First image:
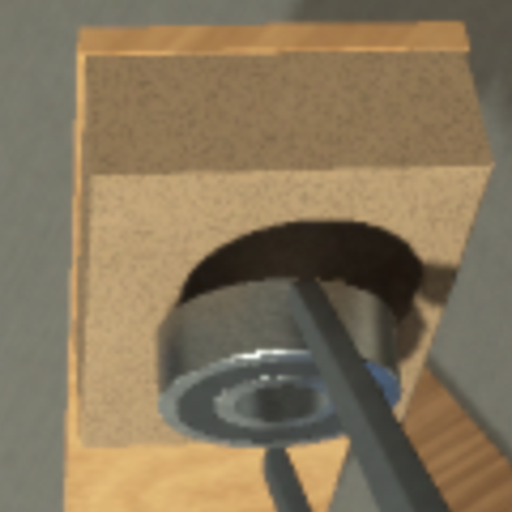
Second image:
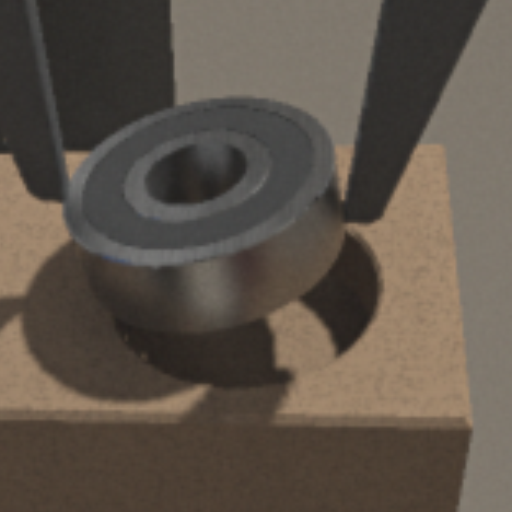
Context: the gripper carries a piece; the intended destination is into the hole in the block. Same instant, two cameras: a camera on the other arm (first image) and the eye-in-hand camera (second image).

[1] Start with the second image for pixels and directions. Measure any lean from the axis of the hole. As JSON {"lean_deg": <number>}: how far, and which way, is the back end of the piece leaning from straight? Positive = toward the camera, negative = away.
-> {"lean_deg": -3}
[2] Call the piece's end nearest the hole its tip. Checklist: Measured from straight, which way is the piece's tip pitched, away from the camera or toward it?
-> The tip is pitched 3° toward the camera.
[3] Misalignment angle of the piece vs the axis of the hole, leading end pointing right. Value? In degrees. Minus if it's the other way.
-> 7
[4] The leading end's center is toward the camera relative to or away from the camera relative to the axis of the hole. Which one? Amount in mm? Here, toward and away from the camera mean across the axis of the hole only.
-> Away, 5.2 mm
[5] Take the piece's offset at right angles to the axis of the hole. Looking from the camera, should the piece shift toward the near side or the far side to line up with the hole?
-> Near side
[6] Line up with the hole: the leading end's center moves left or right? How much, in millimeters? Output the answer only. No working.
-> Right, 4.0 mm
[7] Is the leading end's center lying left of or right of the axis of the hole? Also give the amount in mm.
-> Left, 4.0 mm
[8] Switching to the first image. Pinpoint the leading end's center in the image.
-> [275, 334]
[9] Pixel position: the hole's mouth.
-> [302, 294]
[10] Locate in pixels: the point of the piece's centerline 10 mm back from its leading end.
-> [279, 390]
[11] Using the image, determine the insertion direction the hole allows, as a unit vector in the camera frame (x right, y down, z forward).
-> [-0.03, -0.78, 0.63]
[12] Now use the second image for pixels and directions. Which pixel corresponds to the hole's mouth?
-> [244, 284]
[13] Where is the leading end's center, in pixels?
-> [213, 241]
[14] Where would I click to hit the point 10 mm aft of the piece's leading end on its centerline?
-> [199, 186]
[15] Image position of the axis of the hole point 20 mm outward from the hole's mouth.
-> [234, 175]
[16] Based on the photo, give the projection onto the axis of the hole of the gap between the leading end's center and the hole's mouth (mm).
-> 4.7 mm
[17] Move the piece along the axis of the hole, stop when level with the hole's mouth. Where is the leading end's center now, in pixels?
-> [216, 264]
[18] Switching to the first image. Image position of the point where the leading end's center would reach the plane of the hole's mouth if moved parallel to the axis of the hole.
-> [272, 311]
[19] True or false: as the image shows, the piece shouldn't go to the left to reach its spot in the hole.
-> True
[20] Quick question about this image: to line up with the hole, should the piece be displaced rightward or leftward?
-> It should be displaced rightward.
